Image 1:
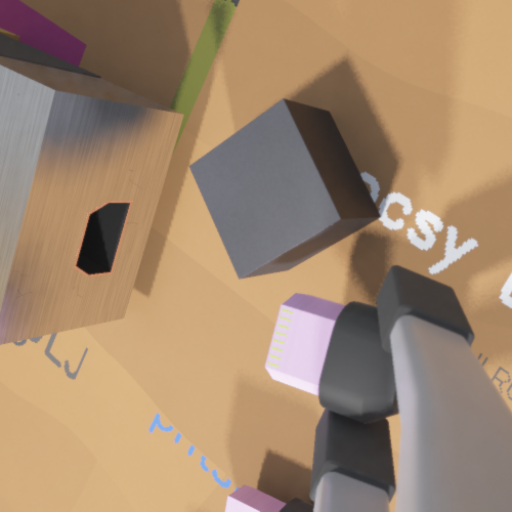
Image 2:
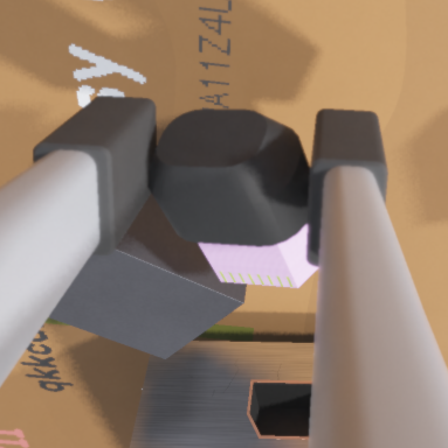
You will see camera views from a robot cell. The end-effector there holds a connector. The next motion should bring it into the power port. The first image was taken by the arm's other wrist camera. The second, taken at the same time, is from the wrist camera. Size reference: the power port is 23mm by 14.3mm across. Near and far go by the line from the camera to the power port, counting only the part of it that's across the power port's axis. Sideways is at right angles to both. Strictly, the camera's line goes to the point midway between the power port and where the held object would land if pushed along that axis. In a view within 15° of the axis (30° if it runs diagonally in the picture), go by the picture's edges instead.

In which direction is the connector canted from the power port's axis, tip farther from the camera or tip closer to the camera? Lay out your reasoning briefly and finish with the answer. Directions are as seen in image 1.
If it were straight, the connector would be seen about 66° from end-on
It's seen about 62° from end-on
Its back end leans 66 - 62 = 4° closer to the camera, so its tip points farther from the camera
Answer: Farther
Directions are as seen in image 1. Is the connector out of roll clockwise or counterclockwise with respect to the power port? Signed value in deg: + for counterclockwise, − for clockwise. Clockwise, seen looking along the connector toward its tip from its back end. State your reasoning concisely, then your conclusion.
Across its tip, its midline runs from (275, 378) to (297, 292)
Matched to the power port, that would run from (279, 377) to (293, 293)
So it's rolled about 11° clockwise
Answer: -11
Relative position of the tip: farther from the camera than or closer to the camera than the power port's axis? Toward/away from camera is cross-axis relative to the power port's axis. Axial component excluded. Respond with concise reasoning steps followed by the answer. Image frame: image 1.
Image 1: tip at (286, 335), power port at (102, 239)
Image 2: tip at (269, 254), power port at (294, 409)
Let g be the gap along the axis, d the offset away from image 1's camera, and s the offset downward in image 1
s ≈ -2.0 mm
In image 1 it looks 51.0 mm out along the axis: 0.75 g + 0.66 d = 51.0
In image 2 it looks -0.5 mm across the axis (right is positive): 0.6 d + 0.8 s = -0.5
Solving: g = 66.4 mm, d = 1.8 mm
Answer: Farther
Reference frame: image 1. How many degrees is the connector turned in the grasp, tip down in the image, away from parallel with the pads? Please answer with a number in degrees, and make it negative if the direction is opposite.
+15
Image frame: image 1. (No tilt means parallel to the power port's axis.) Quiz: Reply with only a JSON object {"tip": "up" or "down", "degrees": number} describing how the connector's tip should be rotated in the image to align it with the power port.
{"tip": "up", "degrees": 10}
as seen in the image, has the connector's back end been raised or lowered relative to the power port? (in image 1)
it's been raised.
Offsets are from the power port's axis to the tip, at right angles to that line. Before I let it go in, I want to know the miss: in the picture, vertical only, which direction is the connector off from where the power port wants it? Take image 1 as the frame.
Up
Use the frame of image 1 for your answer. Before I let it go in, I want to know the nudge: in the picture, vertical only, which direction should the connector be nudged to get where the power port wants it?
Down
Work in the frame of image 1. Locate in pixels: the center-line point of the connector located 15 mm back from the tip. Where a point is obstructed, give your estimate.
(336, 352)
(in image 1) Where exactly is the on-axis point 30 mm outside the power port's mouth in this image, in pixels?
(176, 281)
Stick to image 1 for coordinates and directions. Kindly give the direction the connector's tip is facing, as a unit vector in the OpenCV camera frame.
[-0.88, -0.21, 0.43]
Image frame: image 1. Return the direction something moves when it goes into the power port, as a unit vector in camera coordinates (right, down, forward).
[-0.83, -0.39, 0.39]
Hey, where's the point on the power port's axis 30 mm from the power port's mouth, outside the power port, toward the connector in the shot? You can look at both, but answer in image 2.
(286, 354)
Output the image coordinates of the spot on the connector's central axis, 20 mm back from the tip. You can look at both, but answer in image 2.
(238, 191)
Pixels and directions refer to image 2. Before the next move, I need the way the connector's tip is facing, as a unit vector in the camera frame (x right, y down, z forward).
[0.21, 0.66, 0.72]
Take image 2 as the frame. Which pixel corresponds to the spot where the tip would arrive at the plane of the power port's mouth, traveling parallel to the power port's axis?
(291, 399)
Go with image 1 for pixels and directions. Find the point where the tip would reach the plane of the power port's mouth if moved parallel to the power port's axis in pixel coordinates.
(109, 235)
